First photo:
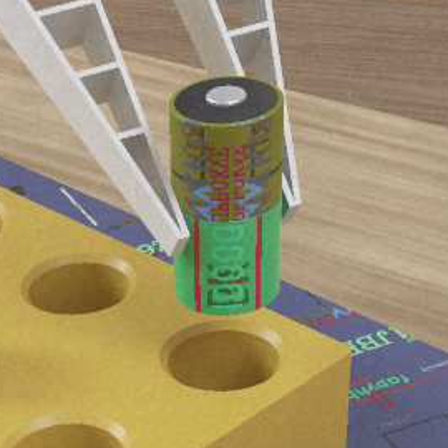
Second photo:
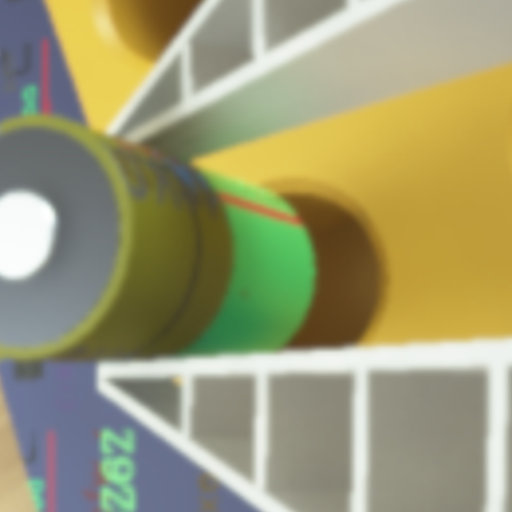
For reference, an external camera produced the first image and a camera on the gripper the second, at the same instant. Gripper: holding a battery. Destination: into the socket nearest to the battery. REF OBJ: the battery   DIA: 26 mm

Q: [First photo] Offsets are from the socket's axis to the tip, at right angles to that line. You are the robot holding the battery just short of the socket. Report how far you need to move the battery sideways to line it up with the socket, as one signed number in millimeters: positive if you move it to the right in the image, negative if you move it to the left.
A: -1 mm
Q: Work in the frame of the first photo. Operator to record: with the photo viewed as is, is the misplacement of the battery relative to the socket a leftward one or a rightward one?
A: Rightward
